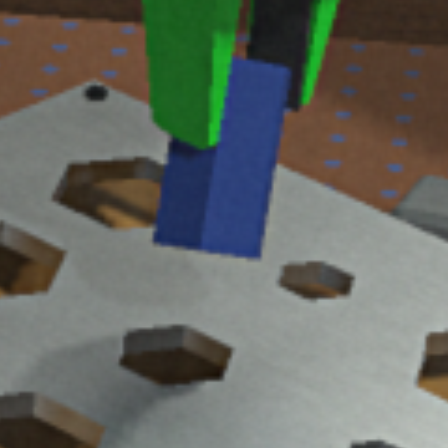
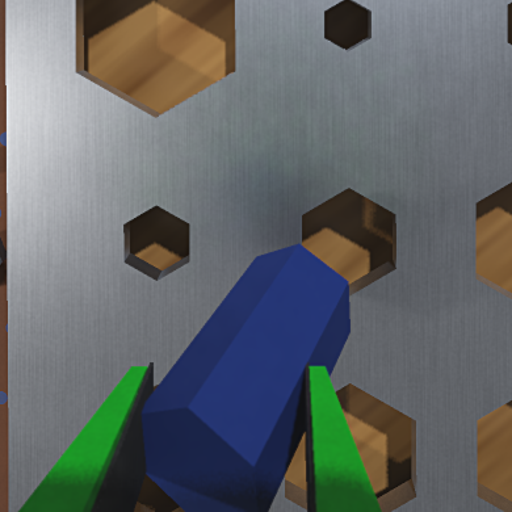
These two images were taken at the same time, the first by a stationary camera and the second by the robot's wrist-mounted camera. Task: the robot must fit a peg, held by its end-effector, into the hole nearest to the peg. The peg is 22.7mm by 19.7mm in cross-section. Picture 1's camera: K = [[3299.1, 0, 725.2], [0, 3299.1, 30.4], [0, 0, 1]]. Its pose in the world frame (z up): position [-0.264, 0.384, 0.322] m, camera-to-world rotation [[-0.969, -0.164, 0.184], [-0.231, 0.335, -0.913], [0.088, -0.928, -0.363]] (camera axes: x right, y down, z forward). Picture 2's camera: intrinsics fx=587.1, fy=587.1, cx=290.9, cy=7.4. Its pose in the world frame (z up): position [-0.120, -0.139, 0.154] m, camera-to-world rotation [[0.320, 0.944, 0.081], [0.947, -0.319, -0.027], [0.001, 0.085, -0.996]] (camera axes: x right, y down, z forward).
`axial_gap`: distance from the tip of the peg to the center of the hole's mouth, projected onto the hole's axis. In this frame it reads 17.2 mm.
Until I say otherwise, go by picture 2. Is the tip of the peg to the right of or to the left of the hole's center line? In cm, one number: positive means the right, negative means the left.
-1.1

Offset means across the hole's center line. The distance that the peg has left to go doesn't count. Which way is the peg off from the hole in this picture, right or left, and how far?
Left, 11 mm

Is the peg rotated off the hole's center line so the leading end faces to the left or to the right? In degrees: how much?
right, 27 degrees

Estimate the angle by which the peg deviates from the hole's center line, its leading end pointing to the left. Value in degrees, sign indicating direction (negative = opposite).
-27

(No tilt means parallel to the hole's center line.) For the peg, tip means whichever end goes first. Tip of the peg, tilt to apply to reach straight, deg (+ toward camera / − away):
-13°

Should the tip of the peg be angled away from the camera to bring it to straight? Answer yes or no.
yes

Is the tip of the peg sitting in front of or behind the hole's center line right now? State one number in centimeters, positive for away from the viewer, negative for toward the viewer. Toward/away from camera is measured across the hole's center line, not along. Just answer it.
0.2
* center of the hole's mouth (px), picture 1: (173, 355)
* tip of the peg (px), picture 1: (206, 251)
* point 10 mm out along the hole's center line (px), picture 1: (178, 309)
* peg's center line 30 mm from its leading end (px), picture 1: (232, 97)
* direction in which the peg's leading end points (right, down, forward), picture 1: [-0.15, 0.98, -0.11]
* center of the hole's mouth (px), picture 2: (349, 241)
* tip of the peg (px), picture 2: (302, 293)
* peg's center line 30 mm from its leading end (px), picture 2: (222, 427)
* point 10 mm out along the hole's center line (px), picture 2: (353, 261)
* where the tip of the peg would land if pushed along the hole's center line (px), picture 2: (301, 256)
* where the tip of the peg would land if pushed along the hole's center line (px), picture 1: (198, 329)
